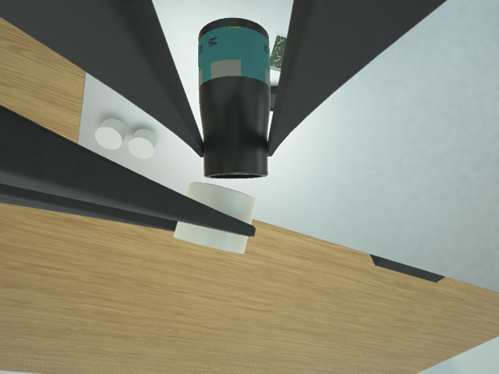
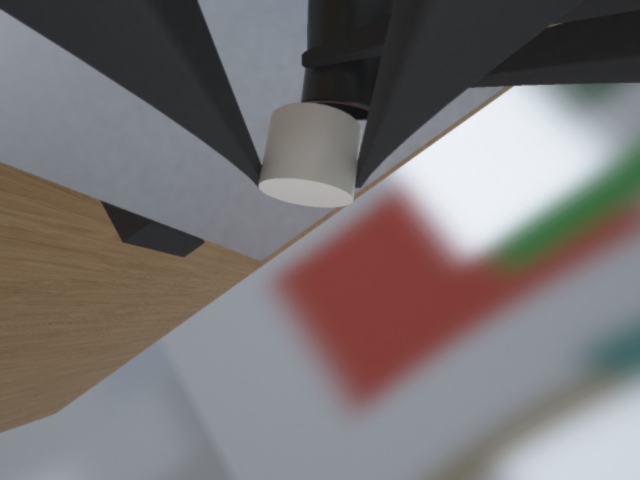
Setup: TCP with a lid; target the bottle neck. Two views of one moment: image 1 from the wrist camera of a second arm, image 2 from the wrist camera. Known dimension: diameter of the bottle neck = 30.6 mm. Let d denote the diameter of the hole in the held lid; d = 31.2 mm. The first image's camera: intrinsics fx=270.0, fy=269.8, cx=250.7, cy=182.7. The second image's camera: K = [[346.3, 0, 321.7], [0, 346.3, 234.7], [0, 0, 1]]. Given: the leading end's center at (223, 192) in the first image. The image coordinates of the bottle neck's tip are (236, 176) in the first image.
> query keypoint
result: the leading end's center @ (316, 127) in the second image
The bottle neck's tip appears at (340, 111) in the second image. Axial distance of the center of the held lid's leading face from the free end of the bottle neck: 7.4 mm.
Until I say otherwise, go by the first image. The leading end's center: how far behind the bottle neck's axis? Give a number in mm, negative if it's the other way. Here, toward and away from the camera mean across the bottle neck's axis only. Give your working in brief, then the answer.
The first image: leading end at (223, 192), bottle neck at (236, 176)
The second image: leading end at (316, 127), bottle neck at (340, 111)
Let g be the gap along the axis, d the offset away from the first image's camera, and s the offset to the right in the first image
s ≈ -6.4 mm
In the first image it looks 7.9 mm out along the axis: 1.0 g + 0.08 d = 7.9
In the second image it looks -8.2 mm across the axis (right is positive): -0.9 d + 0.43 s = -8.2
Solving: g = 7.4 mm, d = 6.1 mm
Answer: 6.1
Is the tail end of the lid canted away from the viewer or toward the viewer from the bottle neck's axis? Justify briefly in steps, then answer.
If it were straight, the lid would be seen about 89° from end-on
It's seen about 81° from end-on
Its tail end leans 89 - 81 = 8° toward the viewer, so its leading end points away from the viewer
Answer: toward
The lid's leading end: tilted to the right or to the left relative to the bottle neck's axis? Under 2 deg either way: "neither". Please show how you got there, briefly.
Leading end at (223, 192)
20 mm back along its center line: (212, 232)
If it were straight, that would be at (223, 233)
The difference has a component of 11.0 px to the left
At about 2.06 px/mm, that's 11.0 / 2.06 = 5.3 mm
Its tail end leans asin(5.3 / 20) = 15° that way, so its leading end points to the right
Answer: right
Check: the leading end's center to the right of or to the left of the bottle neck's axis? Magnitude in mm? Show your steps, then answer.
Leading end at (223, 192), bottle neck at (236, 176)
Gap along the axis ≈ 7.4 mm
Pushed straight on, it lands at (223, 177)
Its miss has a component of 13.2 px to the left
Scale that way ≈ 2.05 px/mm
Offset = 13.2 / 2.05 = 6.4 mm
Answer: left, 6.4 mm
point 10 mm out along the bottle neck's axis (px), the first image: (236, 197)
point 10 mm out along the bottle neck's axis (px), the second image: (336, 138)
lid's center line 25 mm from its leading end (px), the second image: (306, 191)
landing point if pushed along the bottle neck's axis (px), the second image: (318, 106)
